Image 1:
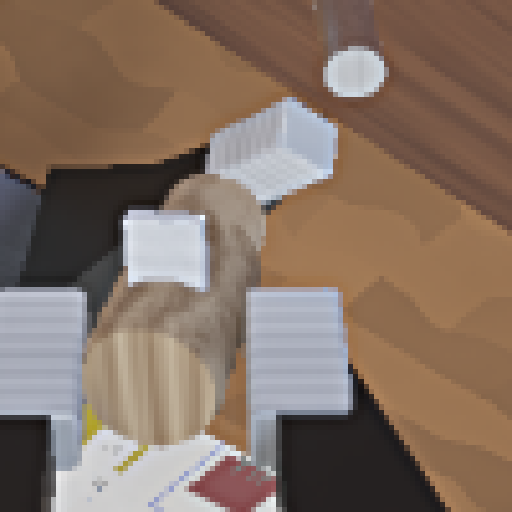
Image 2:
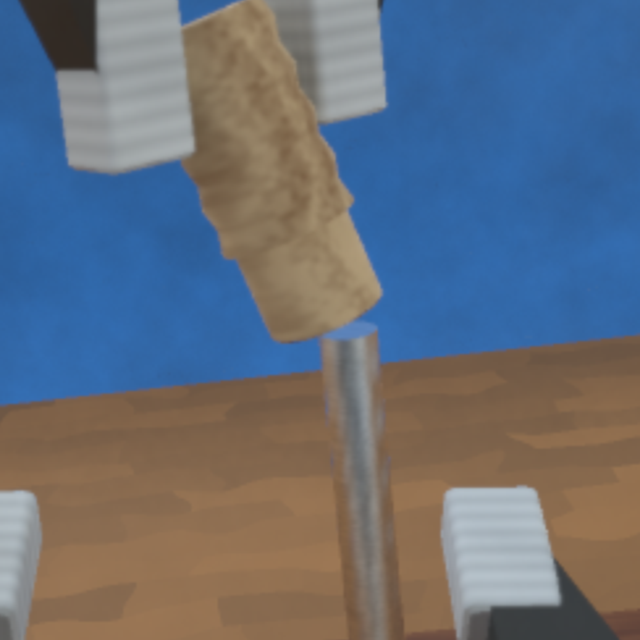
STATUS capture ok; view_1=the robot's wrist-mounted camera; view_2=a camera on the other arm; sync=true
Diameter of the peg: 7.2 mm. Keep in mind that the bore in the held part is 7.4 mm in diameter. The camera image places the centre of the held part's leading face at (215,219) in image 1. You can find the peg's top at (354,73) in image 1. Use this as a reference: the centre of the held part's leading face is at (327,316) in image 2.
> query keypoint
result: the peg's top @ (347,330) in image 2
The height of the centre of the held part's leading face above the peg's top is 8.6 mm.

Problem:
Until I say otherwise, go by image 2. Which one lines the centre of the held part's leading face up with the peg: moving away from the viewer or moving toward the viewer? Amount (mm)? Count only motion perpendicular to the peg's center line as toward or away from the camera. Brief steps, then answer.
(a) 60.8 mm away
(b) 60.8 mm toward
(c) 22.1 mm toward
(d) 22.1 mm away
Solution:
Image 2: leading end at (327,316), peg at (347,330)
Image 1: leading end at (215,219), peg at (354,73)
Let g be the gap along the axis, d the offset away from image 2's camera, and s the offset to the right in image 2
s ≈ -2.1 mm
In image 2 it looks 1.6 mm out along the axis: 0.95 g + 0.3 d = 1.6
In image 1 it looks -19.1 mm across the axis (right is positive): 0.81 d + 0.59 s = -19.1
Solving: g = 8.6 mm, d = -22.1 mm
Answer: d
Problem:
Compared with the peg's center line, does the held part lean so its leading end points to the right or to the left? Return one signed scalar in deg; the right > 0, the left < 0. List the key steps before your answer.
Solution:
Leading end at (327,316)
30 mm back along its center line: (208,48)
If it were straight, that would be at (299,24)
The difference has a component of 92.3 px to the left
At about 10.1 px/mm, that's 92.3 / 10.1 = 9.1 mm
Its tail end leans asin(9.1 / 30) = 18° that way, so its leading end points to the right
Answer: 18
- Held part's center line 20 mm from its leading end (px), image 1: (177,314)
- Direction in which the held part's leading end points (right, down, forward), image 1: [0.24, -0.35, 0.91]
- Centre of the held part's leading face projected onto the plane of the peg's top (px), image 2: (335,395)
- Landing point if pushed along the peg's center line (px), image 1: (213,171)
